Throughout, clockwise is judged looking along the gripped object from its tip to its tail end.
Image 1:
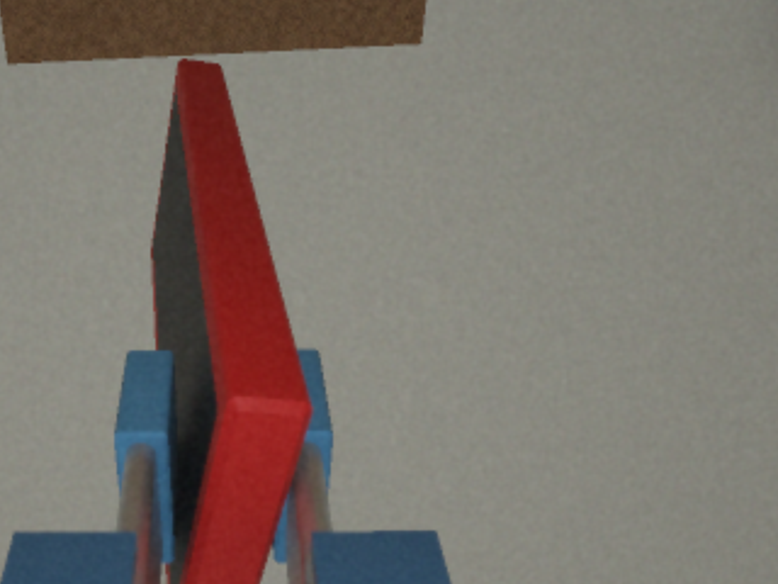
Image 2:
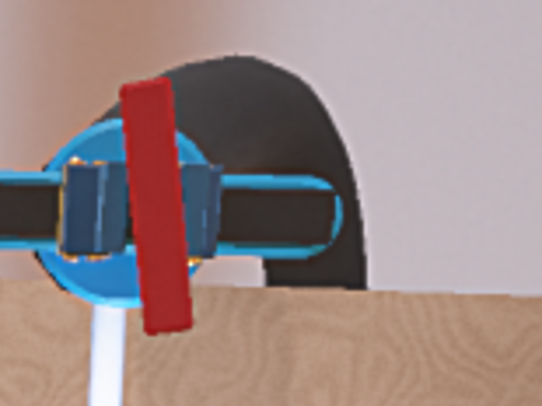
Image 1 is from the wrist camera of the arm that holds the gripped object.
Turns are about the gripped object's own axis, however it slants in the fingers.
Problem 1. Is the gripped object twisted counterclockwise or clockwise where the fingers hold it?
Counterclockwise
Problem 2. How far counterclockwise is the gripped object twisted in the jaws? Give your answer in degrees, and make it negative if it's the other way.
10
